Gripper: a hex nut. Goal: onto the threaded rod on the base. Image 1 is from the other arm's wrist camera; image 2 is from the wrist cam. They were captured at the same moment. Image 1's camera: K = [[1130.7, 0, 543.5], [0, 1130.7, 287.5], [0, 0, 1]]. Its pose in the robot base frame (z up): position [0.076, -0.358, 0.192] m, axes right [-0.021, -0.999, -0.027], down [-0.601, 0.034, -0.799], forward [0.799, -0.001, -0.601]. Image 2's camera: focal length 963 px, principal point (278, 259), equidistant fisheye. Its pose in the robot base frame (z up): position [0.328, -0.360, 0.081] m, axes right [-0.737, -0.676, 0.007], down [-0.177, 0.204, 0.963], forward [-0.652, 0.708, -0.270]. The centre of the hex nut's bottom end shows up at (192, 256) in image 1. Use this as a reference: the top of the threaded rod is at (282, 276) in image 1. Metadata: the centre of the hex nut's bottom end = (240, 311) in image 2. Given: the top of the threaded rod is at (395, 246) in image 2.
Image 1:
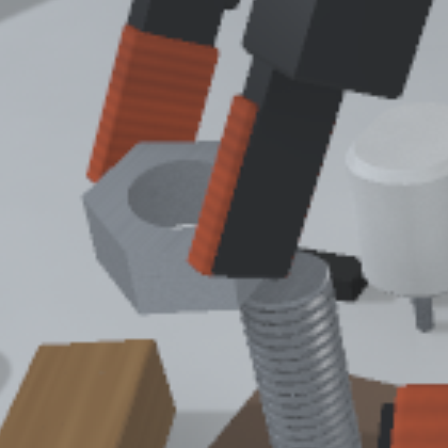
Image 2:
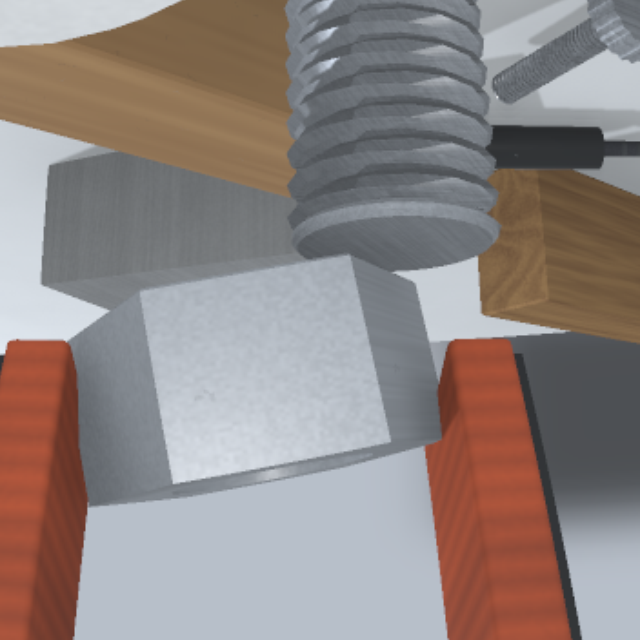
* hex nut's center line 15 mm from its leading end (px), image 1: (183, 200)
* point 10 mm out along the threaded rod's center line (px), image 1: (273, 236)
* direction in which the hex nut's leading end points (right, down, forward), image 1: [-0.10, 0.71, 0.70]
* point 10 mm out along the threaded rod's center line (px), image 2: (399, 353)
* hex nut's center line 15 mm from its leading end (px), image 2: (269, 455)
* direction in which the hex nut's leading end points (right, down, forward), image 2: [-0.19, -0.95, 0.26]
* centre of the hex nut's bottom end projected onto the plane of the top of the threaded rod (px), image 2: (240, 278)
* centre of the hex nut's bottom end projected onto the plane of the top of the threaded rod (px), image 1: (196, 270)
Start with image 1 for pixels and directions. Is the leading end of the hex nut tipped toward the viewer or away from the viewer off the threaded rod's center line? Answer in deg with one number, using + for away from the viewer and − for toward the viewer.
+10
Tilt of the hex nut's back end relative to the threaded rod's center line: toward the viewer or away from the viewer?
toward
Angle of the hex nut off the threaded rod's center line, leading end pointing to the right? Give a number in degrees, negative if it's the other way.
-4
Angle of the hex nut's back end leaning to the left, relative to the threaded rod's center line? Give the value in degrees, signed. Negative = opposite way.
-4
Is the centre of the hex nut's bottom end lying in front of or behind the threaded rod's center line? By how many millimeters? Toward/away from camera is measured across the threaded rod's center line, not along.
behind, 8.7 mm
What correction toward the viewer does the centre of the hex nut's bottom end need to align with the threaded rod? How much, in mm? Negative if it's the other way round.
+8.7
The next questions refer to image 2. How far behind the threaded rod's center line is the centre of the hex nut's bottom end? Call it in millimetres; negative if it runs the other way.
+10.7
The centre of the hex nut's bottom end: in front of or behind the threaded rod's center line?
behind
